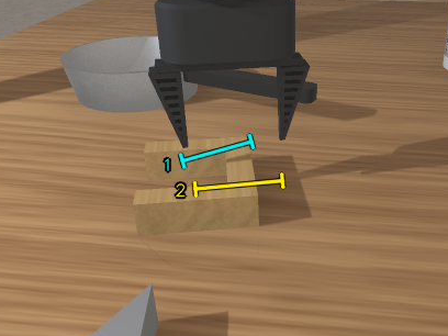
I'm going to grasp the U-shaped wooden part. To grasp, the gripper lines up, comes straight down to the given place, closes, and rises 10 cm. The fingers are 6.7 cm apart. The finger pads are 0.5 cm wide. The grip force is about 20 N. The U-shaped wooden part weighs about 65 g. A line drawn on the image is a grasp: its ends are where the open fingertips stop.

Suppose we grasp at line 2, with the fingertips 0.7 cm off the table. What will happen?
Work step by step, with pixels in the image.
Open fingertips: [195, 188] and [282, 180]
Way in: clear.
The fingers overlap it by 1.8 cm from their tips.
Width at the pads: 1.9 cm
Once gripped, the pads press on it head-on.
Weight: about 65 g
Center of mass: [209, 180], 2.4 cm horizontally from the middle of where it's gripped
The pads can hold that.
Answer: It's held firmly, and lifts cleanly.
